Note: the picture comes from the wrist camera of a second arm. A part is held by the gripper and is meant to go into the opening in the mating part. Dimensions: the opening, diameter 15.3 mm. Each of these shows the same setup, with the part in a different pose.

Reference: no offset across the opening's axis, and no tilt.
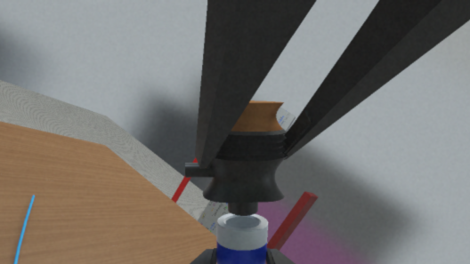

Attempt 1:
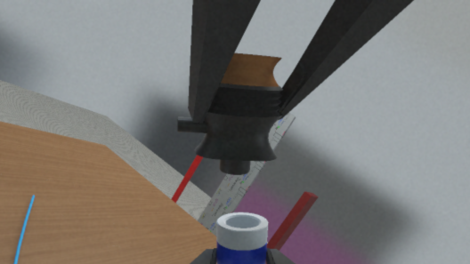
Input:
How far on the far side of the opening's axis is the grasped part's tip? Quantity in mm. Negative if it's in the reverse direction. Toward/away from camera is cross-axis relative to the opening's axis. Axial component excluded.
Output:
5.8

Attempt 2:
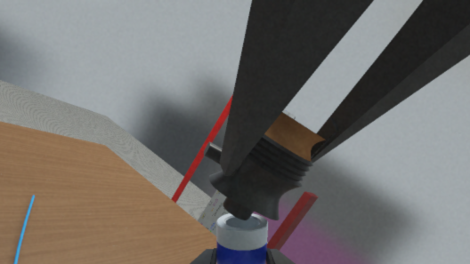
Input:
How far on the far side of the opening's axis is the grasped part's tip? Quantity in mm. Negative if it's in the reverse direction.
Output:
-0.3

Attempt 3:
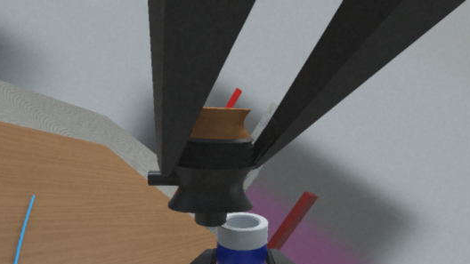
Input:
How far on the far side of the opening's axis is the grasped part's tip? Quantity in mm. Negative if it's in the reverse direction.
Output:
-7.5
